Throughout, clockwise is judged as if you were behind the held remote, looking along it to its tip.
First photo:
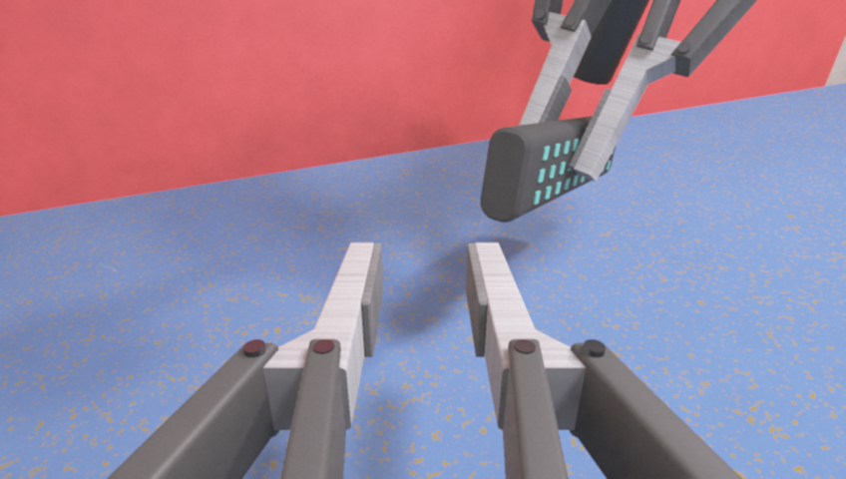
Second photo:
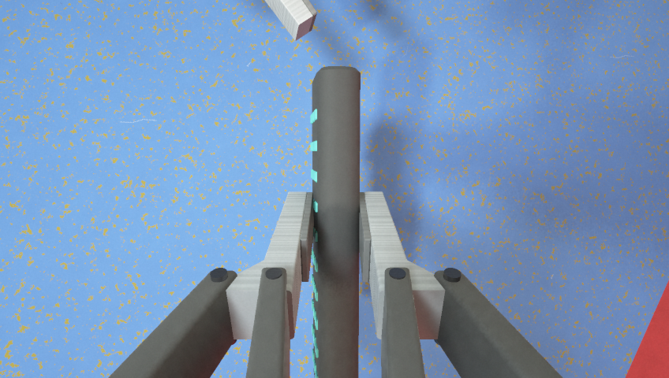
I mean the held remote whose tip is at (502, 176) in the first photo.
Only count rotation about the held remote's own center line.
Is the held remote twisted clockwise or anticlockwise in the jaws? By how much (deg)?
8.3° clockwise
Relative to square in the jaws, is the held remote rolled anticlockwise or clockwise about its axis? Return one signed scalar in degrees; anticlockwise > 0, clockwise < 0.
-8.3
